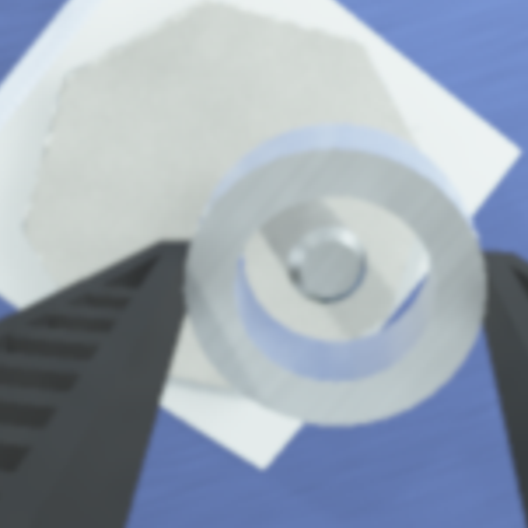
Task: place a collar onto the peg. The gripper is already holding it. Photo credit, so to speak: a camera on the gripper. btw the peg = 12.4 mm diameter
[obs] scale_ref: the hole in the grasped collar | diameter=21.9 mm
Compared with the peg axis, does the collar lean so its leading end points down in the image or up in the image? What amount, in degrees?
0 degrees
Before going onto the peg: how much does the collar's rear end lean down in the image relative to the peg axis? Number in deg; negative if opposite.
0
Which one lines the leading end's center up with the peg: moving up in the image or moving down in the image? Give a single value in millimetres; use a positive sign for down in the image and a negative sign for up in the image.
14
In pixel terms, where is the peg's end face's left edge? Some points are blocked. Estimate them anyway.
(300, 271)
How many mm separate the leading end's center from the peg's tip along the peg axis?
36 mm
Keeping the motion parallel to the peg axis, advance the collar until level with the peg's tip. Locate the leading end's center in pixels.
(278, 182)
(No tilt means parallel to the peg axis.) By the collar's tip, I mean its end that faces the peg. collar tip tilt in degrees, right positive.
14
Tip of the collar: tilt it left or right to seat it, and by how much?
Left by 14°
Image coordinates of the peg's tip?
(330, 268)
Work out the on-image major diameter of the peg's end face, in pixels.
61 px
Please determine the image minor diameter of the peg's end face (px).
55 px
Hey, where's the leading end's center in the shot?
(336, 256)
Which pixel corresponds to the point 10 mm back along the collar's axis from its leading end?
(335, 285)
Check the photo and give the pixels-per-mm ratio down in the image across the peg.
6.2
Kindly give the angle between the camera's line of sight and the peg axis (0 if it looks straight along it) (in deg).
23 degrees
